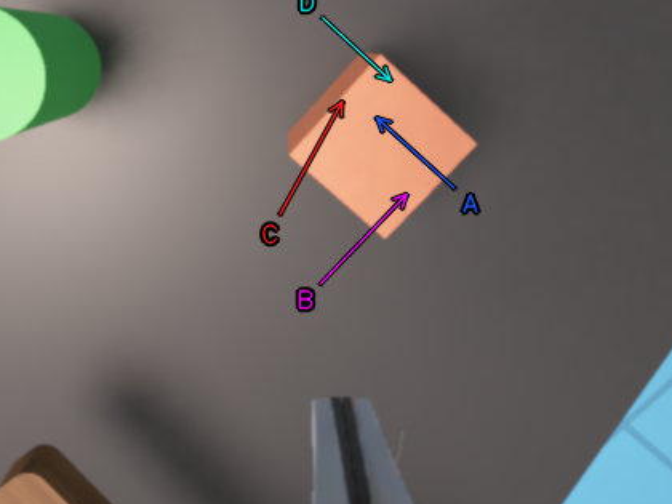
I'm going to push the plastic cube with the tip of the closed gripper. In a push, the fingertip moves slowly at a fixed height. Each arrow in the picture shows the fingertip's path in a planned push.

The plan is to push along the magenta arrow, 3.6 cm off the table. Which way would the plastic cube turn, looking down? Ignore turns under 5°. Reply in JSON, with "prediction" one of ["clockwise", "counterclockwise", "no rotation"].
{"prediction": "counterclockwise"}
